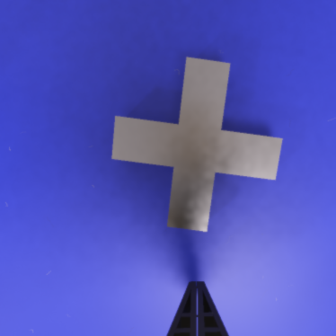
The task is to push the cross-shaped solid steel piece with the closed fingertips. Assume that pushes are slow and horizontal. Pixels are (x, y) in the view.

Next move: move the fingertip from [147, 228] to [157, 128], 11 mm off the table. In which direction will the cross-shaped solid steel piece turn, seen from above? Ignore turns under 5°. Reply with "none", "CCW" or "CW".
CW

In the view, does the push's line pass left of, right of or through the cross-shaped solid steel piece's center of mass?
Left of it

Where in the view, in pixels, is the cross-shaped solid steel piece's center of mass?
[197, 148]

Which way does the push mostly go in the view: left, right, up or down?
up
